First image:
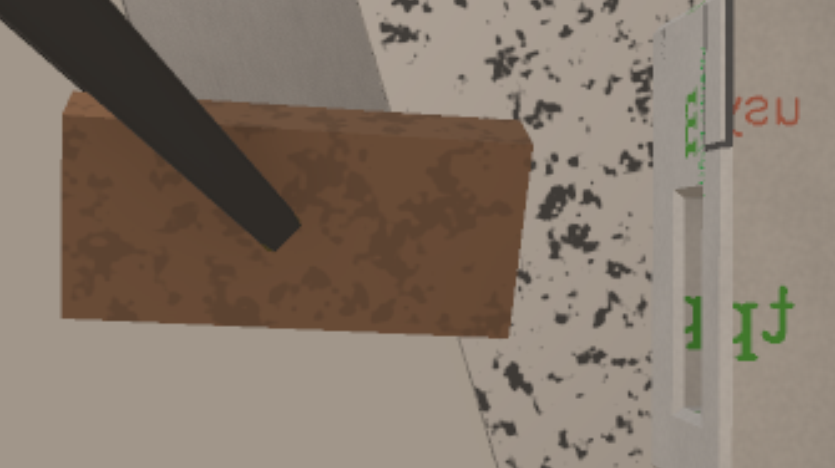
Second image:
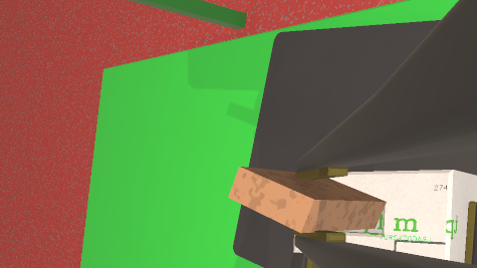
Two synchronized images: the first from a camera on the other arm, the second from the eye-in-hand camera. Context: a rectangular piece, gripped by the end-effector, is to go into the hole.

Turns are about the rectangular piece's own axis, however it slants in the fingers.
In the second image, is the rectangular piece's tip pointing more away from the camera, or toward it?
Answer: away

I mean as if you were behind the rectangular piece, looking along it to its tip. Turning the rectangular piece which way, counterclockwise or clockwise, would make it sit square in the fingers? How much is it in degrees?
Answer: counterclockwise, 22 degrees
